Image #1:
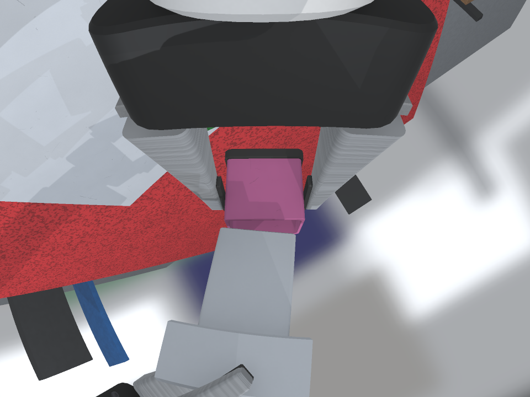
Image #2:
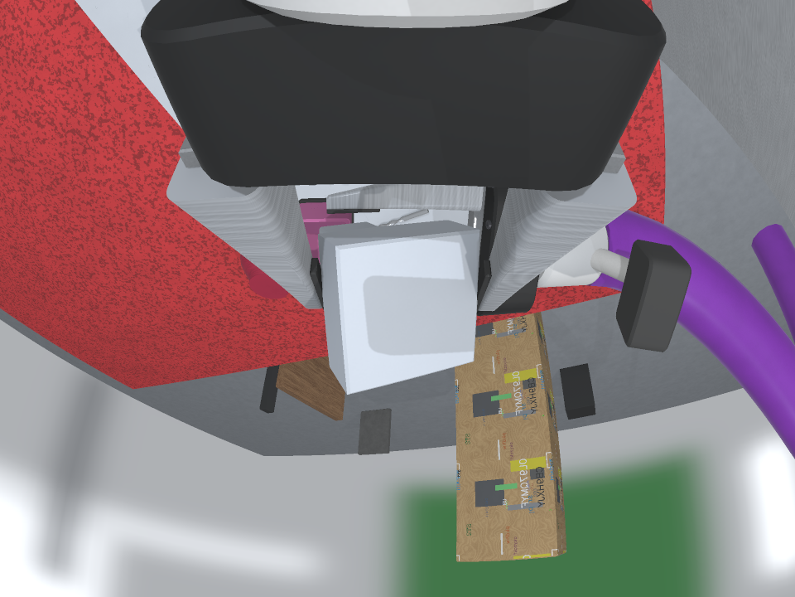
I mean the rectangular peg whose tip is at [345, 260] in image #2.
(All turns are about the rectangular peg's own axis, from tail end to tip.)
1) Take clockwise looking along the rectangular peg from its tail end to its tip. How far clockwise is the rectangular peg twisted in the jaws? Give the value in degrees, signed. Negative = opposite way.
-2
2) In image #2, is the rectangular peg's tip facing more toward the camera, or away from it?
Away
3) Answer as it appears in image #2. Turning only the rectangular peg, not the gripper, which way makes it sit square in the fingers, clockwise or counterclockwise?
Clockwise
